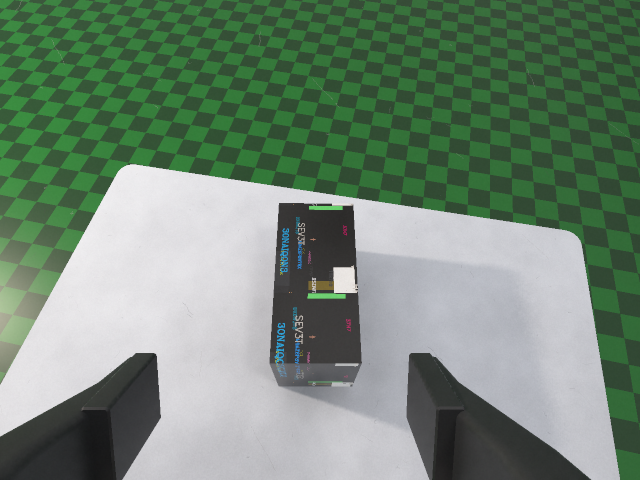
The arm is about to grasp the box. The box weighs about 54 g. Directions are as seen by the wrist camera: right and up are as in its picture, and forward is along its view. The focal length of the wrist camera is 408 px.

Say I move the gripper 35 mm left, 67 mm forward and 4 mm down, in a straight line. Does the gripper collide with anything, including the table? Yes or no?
Yes
